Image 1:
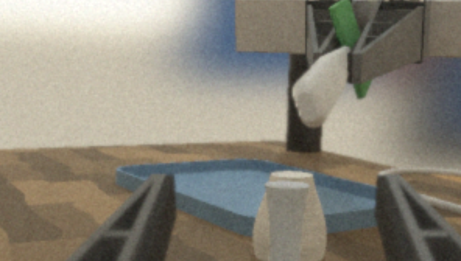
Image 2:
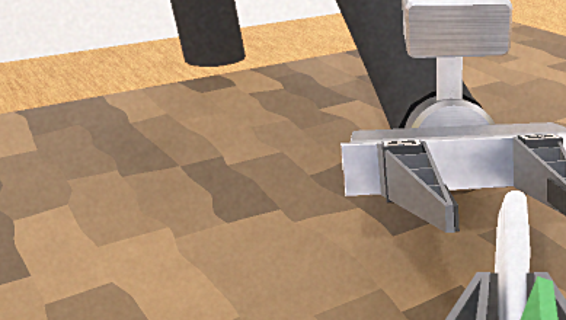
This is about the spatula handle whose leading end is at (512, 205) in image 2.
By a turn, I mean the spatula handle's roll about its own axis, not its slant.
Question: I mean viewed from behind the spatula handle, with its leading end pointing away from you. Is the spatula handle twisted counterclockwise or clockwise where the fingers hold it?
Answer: clockwise
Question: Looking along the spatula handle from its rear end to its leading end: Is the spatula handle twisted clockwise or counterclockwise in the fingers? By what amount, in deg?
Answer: clockwise, 19.3 degrees
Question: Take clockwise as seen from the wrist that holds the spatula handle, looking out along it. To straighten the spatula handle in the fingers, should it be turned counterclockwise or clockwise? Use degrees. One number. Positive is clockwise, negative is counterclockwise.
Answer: -19.3
